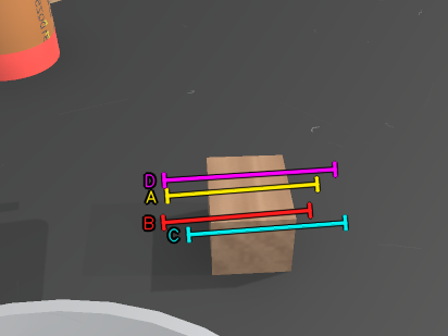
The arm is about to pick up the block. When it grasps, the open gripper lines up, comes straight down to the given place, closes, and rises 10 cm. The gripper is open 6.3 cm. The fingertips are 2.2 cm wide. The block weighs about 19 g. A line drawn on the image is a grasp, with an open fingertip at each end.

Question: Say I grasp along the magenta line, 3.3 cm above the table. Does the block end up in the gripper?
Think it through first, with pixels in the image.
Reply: Open fingertips: [164, 180] and [335, 169]
Way in: clear.
Between the pads: nothing. They close 0.7 cm short of it.
Answer: No
